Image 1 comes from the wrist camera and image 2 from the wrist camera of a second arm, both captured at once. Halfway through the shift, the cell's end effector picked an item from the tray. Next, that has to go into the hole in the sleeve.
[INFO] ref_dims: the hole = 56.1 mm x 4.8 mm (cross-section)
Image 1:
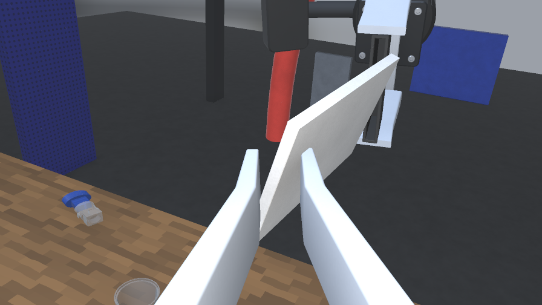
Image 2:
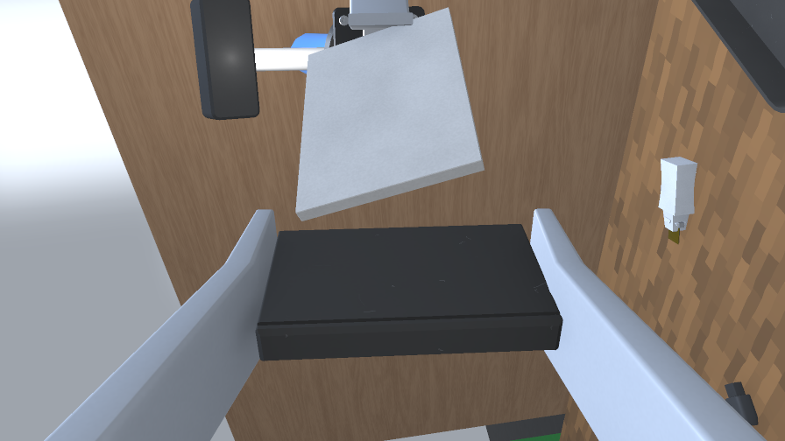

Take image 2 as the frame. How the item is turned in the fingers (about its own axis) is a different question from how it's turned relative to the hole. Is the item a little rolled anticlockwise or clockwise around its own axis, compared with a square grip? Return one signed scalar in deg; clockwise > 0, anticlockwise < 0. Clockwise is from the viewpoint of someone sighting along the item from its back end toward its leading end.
20

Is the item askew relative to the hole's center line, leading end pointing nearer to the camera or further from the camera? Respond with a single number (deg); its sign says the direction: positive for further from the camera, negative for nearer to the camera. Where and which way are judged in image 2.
17

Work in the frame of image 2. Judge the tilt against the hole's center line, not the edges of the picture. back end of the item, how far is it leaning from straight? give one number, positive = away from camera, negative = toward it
-17°

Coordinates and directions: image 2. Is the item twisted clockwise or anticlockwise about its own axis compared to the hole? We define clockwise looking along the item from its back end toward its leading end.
Clockwise
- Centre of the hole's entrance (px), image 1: [374, 92]
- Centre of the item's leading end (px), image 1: [369, 107]
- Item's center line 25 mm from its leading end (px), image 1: [346, 127]
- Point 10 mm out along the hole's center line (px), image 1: [372, 99]
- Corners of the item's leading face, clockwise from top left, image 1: [391, 53], [400, 57], [351, 153], [344, 149]
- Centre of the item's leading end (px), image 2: [387, 192]
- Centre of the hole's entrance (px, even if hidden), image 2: [401, 241]
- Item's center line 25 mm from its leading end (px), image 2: [384, 135]
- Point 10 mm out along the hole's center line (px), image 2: [399, 220]
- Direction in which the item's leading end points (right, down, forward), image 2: [0.06, 0.74, -0.67]
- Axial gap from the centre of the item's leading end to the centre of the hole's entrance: 26.2 mm
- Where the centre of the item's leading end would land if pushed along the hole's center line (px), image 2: [391, 241]
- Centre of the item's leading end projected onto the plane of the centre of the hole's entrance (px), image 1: [375, 88]
